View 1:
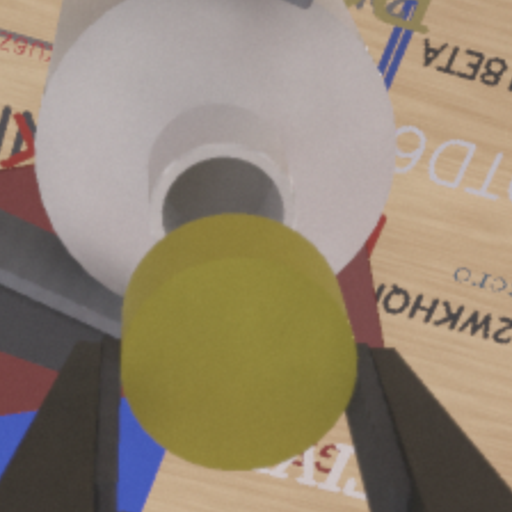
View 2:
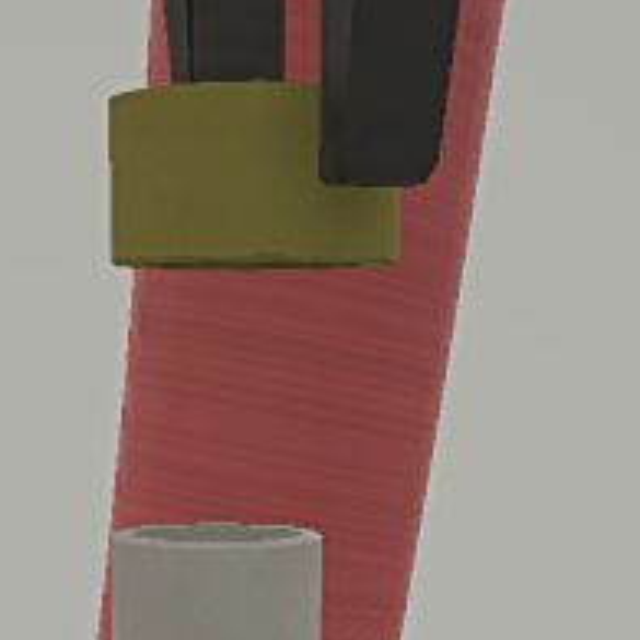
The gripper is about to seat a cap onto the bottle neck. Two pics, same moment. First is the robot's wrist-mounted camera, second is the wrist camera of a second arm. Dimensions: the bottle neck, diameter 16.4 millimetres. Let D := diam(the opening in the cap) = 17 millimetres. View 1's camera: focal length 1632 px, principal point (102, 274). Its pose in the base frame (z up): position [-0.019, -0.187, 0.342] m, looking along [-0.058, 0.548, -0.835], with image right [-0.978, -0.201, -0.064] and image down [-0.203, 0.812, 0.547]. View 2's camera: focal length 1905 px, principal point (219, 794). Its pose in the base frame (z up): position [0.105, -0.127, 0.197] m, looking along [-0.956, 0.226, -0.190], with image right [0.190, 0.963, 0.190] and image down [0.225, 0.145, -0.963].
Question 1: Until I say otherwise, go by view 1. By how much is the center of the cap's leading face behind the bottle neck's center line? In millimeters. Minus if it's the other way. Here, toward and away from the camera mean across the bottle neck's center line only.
3.3
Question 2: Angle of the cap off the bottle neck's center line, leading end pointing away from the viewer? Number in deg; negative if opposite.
0
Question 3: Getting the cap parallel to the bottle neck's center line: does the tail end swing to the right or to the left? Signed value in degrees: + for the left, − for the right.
0
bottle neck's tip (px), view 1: (222, 215)
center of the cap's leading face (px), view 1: (232, 315)
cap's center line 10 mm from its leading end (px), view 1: (237, 358)
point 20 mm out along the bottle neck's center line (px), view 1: (231, 285)
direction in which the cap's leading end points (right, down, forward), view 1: [0.02, -0.38, 0.93]
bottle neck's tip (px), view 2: (215, 533)
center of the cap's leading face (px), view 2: (254, 265)
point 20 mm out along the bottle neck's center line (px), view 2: (214, 266)
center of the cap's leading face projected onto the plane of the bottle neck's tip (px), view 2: (253, 531)
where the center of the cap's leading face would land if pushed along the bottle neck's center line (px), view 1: (223, 243)
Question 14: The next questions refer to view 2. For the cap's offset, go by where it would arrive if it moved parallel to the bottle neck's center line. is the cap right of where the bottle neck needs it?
yes
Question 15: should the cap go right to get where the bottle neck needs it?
no
